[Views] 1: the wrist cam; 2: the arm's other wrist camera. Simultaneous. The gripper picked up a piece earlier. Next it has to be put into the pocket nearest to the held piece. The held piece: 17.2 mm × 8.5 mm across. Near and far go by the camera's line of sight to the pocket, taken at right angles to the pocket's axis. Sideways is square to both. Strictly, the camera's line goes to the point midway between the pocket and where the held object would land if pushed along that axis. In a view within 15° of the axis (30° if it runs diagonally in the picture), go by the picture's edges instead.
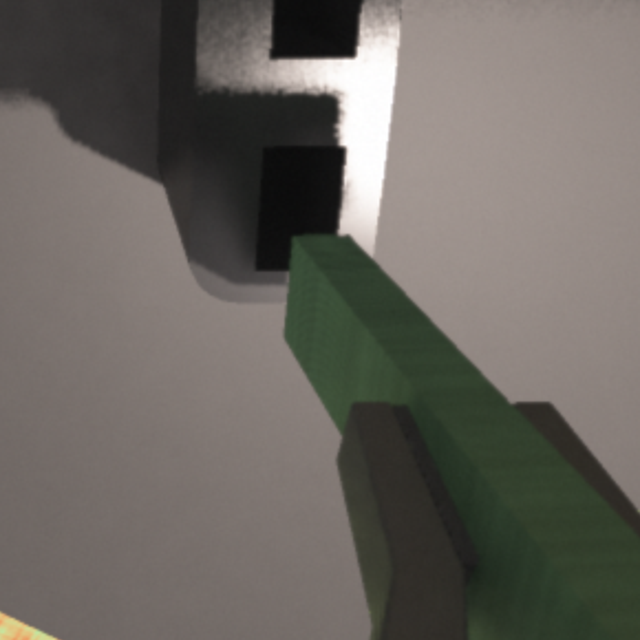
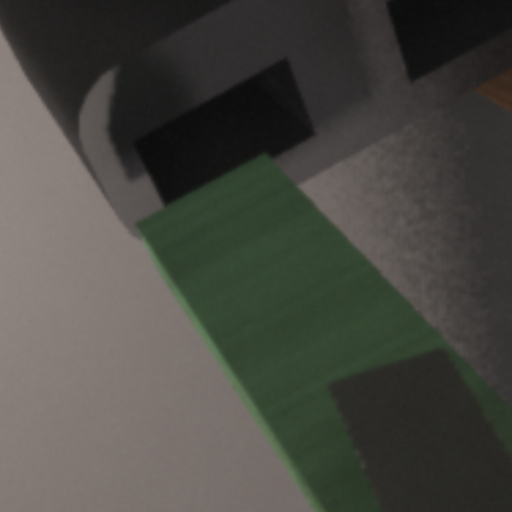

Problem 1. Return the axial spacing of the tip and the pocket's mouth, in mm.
10.8 mm
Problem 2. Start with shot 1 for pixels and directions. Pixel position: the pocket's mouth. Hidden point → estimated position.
(300, 210)
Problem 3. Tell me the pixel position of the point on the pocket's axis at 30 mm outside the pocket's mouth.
(369, 305)
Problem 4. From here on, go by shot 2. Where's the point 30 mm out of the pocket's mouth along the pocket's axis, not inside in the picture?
(362, 278)
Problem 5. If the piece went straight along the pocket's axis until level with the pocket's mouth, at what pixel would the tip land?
(172, 166)
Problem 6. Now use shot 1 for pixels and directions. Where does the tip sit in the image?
(314, 285)
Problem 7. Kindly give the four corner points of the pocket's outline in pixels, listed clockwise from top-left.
(263, 146), (347, 145), (335, 271), (254, 271)
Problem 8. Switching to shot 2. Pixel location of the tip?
(209, 211)
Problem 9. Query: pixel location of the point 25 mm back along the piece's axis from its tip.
(328, 362)
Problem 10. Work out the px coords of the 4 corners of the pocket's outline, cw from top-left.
(131, 141), (286, 56), (316, 135), (168, 216)
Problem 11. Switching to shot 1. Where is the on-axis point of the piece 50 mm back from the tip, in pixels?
(518, 558)
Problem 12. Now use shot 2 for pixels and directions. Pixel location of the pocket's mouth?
(226, 138)
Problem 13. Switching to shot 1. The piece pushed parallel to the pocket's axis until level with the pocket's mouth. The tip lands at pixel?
(294, 253)
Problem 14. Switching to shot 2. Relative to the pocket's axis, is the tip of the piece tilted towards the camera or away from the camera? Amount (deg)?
towards, 3°
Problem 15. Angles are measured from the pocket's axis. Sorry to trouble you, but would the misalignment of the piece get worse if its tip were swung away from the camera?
No
